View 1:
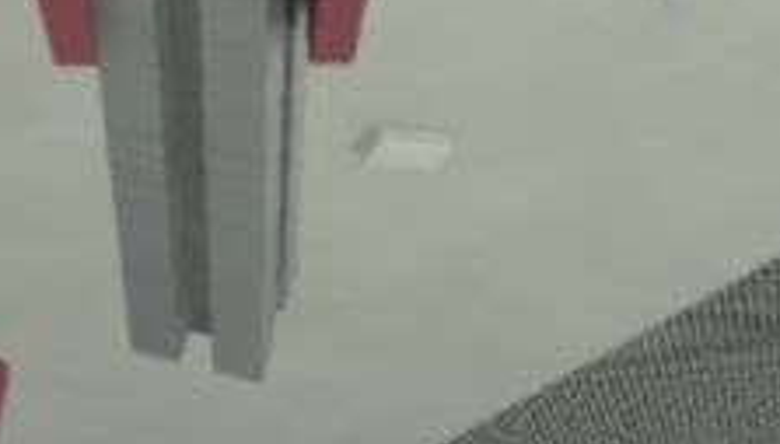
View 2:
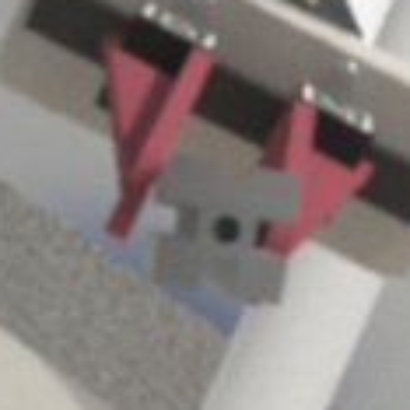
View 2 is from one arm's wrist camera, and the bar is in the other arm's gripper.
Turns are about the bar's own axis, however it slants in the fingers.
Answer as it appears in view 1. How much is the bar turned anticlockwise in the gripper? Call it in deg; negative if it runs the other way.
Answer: -16.8
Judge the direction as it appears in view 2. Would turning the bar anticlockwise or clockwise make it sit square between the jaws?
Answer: Clockwise
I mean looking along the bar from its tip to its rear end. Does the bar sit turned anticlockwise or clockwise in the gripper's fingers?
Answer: Anticlockwise
